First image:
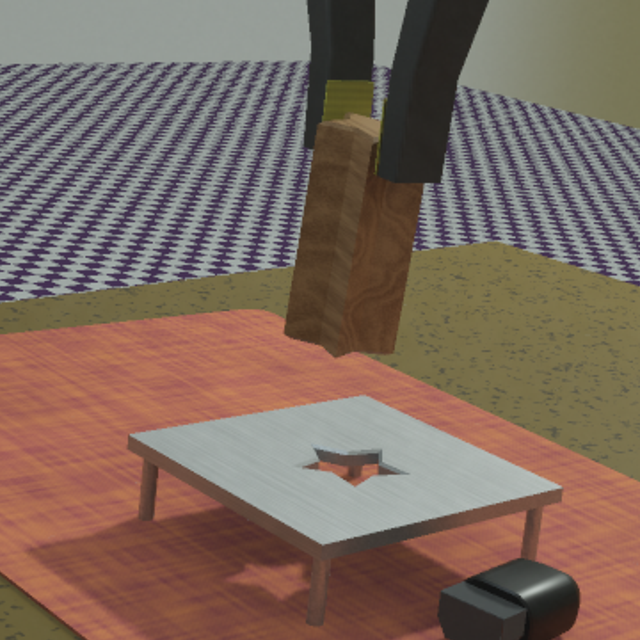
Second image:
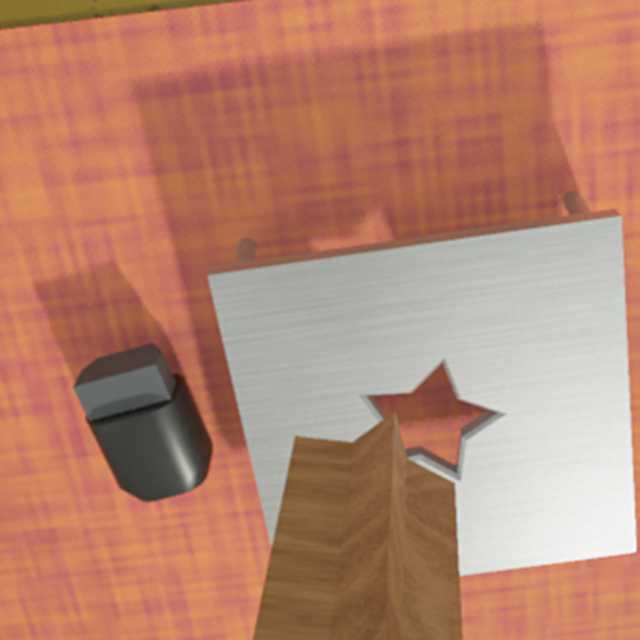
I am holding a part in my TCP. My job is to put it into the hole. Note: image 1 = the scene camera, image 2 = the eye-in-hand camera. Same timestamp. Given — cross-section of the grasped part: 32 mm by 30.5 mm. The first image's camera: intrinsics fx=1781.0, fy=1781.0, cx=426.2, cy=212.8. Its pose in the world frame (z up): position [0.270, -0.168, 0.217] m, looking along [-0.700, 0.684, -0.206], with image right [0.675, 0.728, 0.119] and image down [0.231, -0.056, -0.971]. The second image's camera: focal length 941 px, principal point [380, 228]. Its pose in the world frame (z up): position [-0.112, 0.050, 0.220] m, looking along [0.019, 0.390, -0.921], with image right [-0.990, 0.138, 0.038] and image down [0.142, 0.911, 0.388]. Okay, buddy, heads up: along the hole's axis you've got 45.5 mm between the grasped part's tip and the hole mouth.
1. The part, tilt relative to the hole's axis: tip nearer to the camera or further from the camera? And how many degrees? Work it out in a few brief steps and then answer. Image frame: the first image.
If it were straight, the part would be seen about 74° from end-on
It's seen about 70° from end-on
Its tail end leans 74 - 70 = 4° nearer to the camera, so its tip points further from the camera
Answer: Further, 4°

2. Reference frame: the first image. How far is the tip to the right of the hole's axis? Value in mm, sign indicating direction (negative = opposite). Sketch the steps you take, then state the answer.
Tip at [339, 341], hole at [350, 463]
Gap along the axis ≈ 45.5 mm
Pushed straight in, it lands at [322, 489]
Its miss has a component of 24.8 px to the left
Scale that way ≈ 3.32 px/mm
Offset = 24.8 / 3.32 = 7.5 mm
Answer: -7.5

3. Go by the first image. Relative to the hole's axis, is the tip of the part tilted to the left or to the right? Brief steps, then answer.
Tip at [339, 341]
50 mm back along its center line: [367, 176]
If it were straight, that would be at [358, 172]
The difference has a component of 9.9 px to the right
At about 3.54 px/mm, that's 9.9 / 3.54 = 2.8 mm
Its tail end leans asin(2.8 / 50) = 3° that way, so its tip points to the left
Answer: Left

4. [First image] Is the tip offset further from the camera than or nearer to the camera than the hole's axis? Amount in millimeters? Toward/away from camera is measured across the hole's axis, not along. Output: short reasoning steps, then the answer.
The first image: tip at [339, 341], hole at [350, 463]
The second image: tip at [367, 476], hole at [428, 424]
Let g be the gap along the axis, d the offset away from the first image's camera, and s the offset to the right in the first image
s ≈ -7.5 mm
In the first image it looks 34.3 mm out along the axis: 0.94 g + 0.34 d = 34.3
In the second image it looks -13.0 mm across the axis (right is positive): 0.74 d - 0.68 s = -13.0
Solving: g = 45.3 mm, d = -24.5 mm
Answer: Nearer, 24.5 mm

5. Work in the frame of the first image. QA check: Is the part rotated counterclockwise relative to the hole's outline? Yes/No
No

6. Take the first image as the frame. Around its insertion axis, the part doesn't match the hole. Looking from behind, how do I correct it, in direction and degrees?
Counter-clockwise by 8°
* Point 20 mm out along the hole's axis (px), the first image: [357, 401]
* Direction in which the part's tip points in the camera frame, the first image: [-0.17, 0.95, 0.26]
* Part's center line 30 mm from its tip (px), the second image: [357, 594]
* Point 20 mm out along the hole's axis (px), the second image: [436, 475]
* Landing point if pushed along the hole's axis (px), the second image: [363, 355]

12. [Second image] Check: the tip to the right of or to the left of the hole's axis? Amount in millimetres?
Left, 14.2 mm

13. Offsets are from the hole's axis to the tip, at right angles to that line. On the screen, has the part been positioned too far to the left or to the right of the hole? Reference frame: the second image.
It has been positioned too far to the left.
